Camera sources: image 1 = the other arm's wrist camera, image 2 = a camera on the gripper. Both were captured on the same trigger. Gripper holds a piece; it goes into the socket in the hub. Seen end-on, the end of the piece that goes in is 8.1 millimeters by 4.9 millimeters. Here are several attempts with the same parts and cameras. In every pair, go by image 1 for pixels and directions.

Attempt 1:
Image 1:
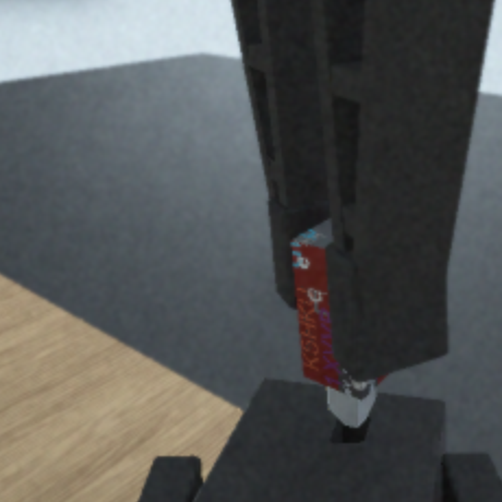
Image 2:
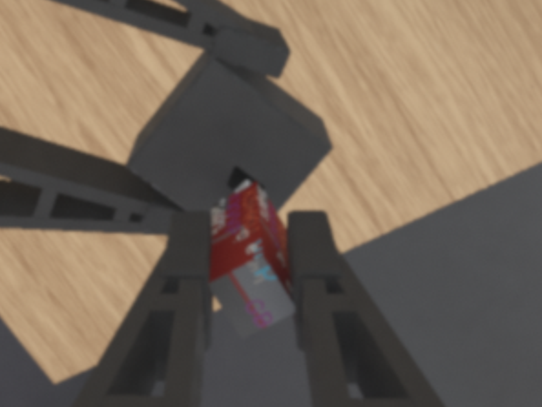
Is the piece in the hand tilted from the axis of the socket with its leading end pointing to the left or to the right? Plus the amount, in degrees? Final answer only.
0°
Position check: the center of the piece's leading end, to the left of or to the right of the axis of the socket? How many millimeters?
0.8 mm right
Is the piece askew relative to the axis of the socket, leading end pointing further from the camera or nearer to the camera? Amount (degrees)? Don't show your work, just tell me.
0°
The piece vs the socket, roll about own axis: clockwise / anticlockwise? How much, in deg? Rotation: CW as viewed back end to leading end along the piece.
21° clockwise
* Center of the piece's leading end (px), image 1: (356, 420)
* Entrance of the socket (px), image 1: (351, 427)

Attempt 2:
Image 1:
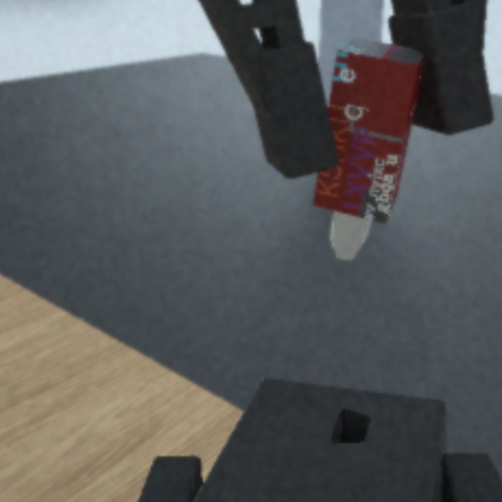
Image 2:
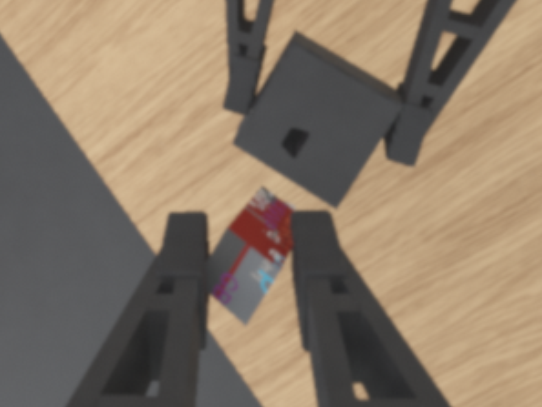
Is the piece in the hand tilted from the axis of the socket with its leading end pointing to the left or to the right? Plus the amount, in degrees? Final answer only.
12° left
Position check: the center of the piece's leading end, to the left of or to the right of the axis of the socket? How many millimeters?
1.0 mm right
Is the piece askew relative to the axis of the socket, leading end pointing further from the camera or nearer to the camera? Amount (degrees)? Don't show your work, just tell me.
4° further
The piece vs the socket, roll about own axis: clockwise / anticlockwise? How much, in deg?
0°
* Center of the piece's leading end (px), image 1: (346, 254)
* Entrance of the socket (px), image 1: (351, 427)

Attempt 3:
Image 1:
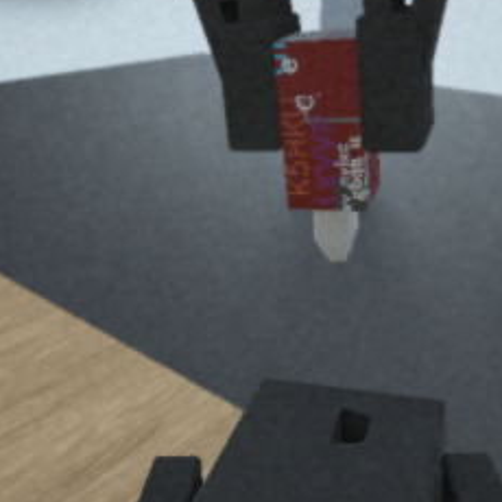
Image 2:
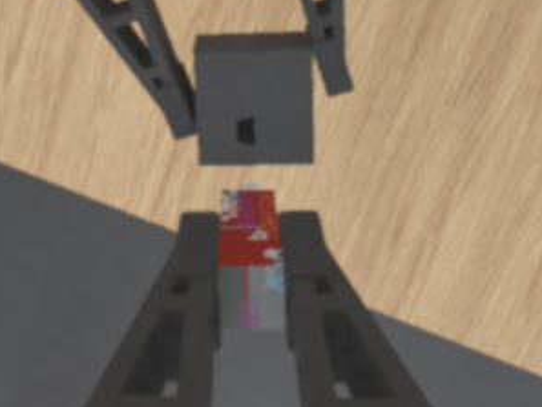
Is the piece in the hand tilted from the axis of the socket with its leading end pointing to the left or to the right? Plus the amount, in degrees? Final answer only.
0°
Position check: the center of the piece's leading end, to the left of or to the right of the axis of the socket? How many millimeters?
0.0 mm
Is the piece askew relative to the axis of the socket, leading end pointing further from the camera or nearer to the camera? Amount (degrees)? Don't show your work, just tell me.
0°
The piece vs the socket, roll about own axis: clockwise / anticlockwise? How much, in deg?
0°
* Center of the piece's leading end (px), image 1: (339, 256)
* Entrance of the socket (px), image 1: (351, 427)

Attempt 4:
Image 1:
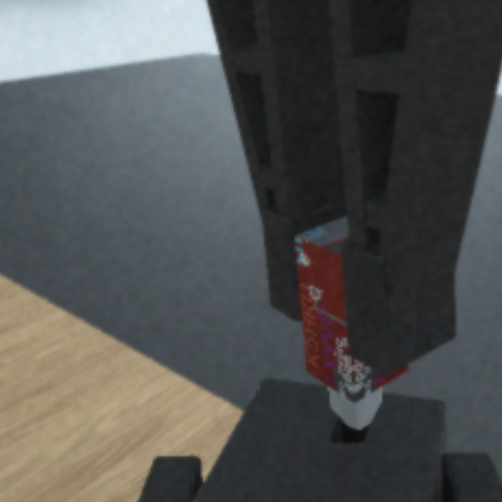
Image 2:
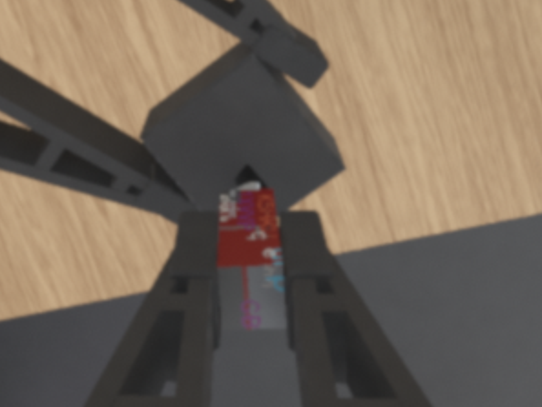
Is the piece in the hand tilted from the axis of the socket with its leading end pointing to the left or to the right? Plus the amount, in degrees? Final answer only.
0°
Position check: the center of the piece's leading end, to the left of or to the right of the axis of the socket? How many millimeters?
1.4 mm right
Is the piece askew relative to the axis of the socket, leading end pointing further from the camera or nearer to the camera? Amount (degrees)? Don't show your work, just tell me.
0°
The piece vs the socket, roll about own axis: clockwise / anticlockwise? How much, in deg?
34° clockwise
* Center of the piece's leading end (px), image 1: (360, 423)
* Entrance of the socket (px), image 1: (351, 427)

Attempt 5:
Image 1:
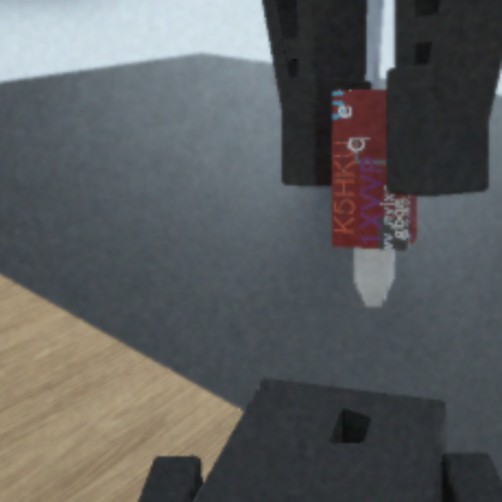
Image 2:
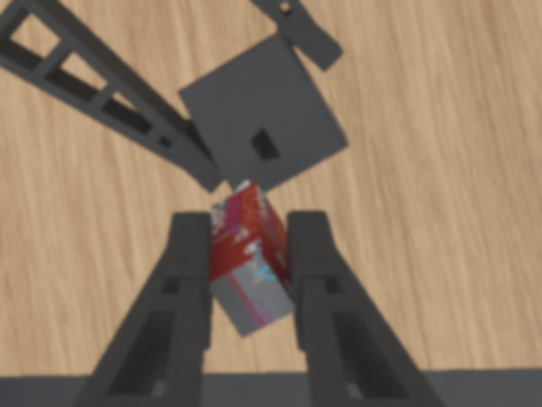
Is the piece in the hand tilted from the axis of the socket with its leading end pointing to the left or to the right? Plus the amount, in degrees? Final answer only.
4° left
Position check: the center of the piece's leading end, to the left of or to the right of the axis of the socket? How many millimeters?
4.7 mm right
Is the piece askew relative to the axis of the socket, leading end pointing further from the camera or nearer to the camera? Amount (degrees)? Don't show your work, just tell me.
15° nearer
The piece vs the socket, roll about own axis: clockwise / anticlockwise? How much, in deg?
0°
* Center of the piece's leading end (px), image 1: (375, 304)
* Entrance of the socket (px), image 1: (351, 427)
